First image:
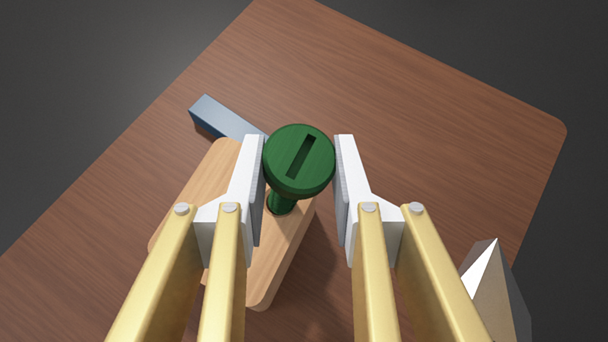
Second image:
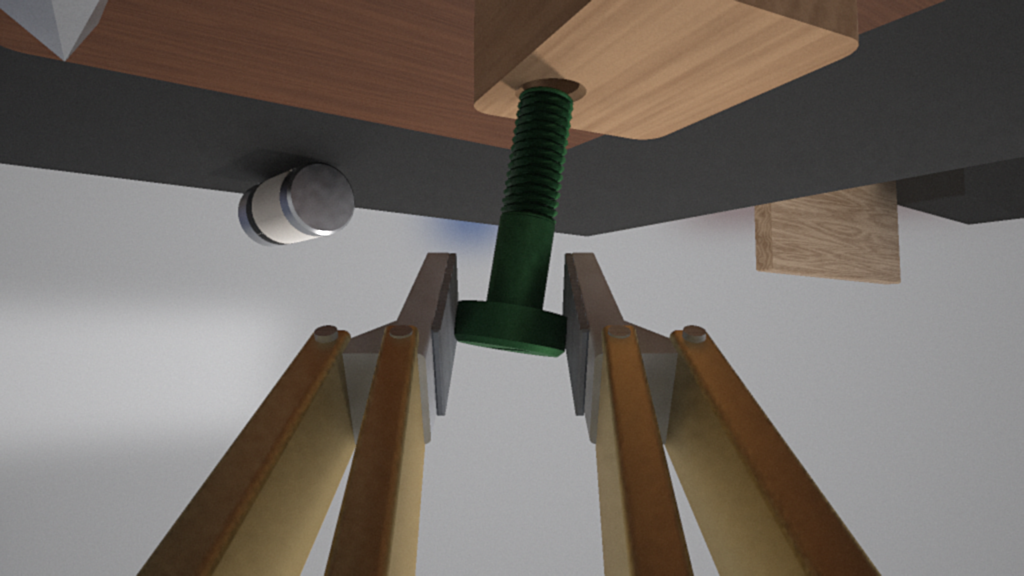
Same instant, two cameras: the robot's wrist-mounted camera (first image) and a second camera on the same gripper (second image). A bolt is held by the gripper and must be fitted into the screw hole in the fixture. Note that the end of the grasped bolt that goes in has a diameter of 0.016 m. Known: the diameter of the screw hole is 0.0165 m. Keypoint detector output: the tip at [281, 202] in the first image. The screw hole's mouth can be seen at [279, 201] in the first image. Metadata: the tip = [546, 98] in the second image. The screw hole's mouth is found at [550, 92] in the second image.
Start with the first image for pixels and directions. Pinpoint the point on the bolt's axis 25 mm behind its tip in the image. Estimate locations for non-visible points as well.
[286, 189]
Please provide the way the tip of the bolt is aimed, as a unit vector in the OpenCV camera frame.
[-0.17, 0.33, 0.93]
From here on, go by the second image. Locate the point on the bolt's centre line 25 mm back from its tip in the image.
[533, 182]
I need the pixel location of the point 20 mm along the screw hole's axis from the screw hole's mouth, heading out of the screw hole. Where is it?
[550, 161]
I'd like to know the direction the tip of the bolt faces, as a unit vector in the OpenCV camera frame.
[0.15, -0.98, 0.14]
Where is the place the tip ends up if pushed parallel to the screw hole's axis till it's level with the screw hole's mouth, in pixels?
[546, 90]
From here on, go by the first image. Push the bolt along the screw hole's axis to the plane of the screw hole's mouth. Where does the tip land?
[281, 203]
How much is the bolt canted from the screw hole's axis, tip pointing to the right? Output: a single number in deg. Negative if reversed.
-8
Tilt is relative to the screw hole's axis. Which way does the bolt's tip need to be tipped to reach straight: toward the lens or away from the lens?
Toward the lens, by 5°.
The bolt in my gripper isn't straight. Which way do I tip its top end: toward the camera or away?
Away from the camera.
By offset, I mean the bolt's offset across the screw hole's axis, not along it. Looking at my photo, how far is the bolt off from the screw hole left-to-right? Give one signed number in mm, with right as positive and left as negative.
+1 mm
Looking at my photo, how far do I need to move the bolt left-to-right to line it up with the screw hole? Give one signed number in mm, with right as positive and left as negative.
-1 mm
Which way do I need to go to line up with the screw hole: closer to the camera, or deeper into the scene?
Deeper into the scene.
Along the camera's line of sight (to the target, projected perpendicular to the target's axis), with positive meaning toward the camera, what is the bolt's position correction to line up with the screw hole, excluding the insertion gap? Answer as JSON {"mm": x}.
{"mm": -2}
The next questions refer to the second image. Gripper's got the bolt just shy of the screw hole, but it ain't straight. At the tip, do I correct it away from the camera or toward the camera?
Toward
